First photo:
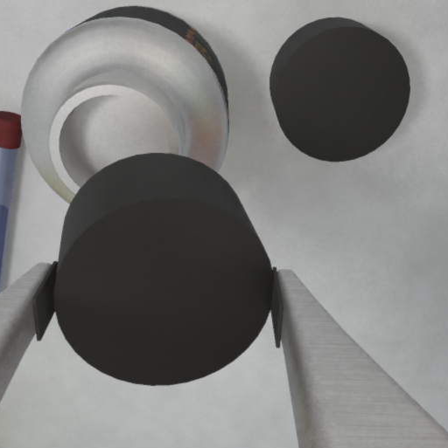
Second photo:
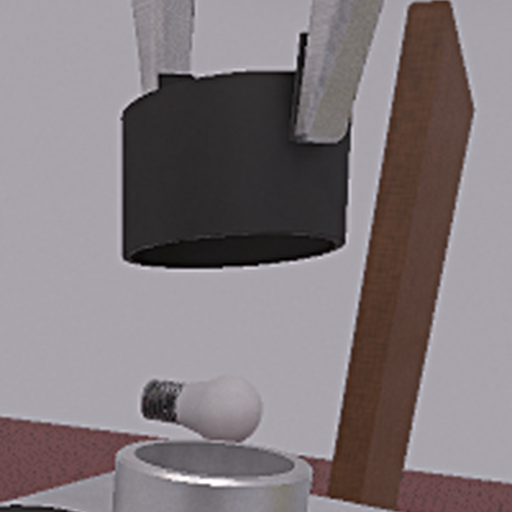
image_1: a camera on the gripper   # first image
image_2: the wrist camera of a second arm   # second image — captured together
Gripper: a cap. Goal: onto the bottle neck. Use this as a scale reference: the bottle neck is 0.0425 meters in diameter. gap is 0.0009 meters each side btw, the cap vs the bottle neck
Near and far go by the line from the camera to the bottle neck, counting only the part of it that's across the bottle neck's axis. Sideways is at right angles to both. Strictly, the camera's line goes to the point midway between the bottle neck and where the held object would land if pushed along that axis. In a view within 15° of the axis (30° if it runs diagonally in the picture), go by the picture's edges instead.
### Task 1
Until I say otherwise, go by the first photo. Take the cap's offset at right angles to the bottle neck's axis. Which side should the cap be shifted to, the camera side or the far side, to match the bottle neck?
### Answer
The camera side, 4.3 mm.

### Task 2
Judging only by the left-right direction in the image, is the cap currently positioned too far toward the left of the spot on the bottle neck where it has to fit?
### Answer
No

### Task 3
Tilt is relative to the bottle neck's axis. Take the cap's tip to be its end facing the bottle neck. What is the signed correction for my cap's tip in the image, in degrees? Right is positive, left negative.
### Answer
9°

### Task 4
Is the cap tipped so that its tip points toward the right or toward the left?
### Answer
Its tip points toward the left.

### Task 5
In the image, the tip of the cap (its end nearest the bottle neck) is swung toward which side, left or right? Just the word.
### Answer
left
